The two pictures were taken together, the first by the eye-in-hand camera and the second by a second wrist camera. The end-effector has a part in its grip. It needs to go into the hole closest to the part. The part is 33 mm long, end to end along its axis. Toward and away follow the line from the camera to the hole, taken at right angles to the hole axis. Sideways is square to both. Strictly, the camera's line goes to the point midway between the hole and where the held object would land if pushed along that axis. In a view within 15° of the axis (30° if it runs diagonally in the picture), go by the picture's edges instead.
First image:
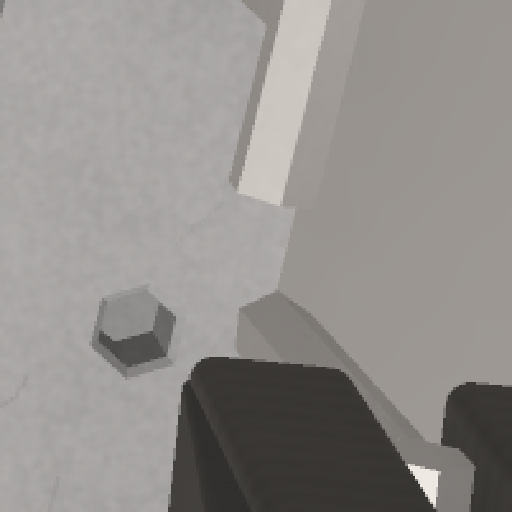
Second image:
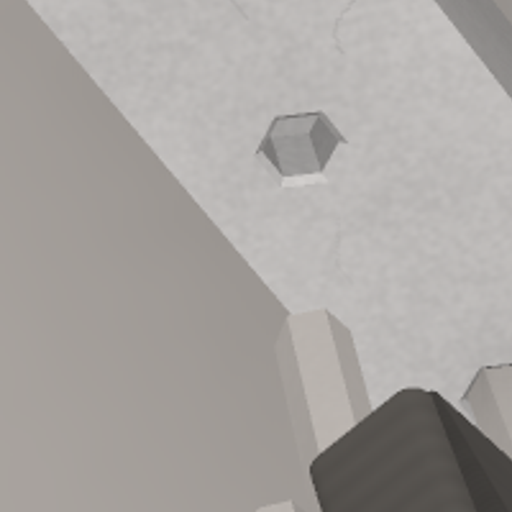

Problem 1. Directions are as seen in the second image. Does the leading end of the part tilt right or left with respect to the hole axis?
right
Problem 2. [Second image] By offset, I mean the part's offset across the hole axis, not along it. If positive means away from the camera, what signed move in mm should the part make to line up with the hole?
-6.5 mm
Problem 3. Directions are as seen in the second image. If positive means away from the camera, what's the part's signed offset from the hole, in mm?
+6.5 mm
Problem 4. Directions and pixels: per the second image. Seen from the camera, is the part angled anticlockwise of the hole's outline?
Yes
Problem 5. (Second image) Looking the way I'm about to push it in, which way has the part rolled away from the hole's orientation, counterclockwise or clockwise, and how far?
Counterclockwise, 7°.
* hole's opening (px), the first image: (138, 331)
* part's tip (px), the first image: (271, 330)
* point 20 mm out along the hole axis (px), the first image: (193, 433)
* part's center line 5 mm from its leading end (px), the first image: (292, 354)
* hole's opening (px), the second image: (301, 149)
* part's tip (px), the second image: (311, 336)
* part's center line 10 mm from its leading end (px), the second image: (334, 427)
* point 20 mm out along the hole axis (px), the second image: (352, 306)
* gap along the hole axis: 12.5 mm
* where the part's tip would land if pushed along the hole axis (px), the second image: (282, 238)
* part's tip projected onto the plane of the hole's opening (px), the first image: (232, 273)
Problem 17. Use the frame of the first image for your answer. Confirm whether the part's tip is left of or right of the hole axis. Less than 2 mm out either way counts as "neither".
right
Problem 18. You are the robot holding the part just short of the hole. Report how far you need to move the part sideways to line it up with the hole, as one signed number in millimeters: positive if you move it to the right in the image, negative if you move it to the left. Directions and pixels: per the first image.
-7.2 mm
